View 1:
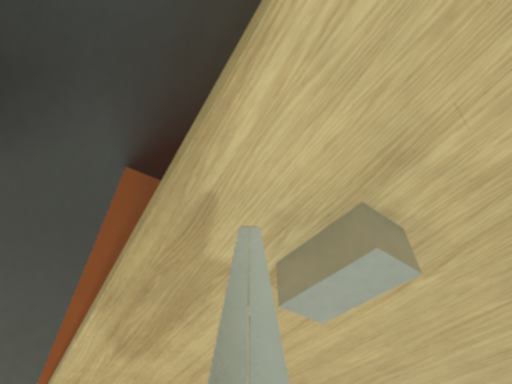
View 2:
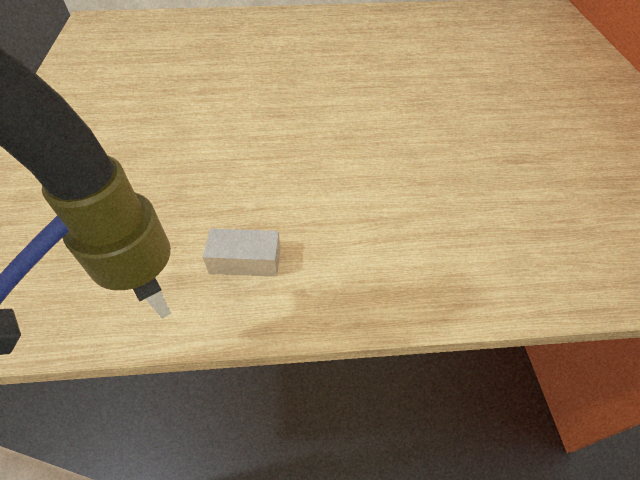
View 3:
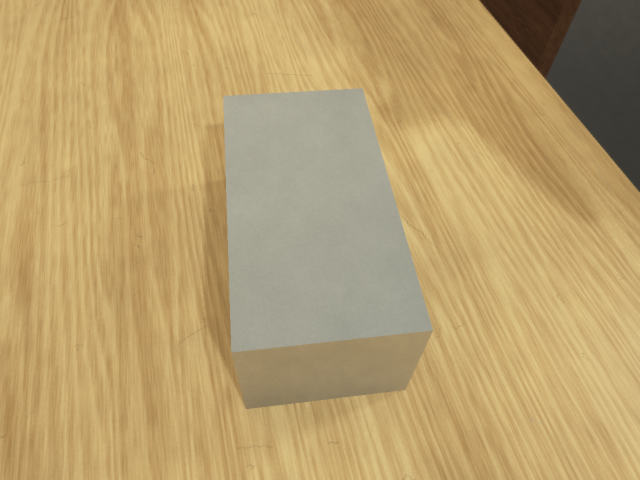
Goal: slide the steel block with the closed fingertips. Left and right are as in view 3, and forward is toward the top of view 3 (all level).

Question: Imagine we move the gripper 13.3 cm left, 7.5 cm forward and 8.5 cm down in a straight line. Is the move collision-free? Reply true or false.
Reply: false
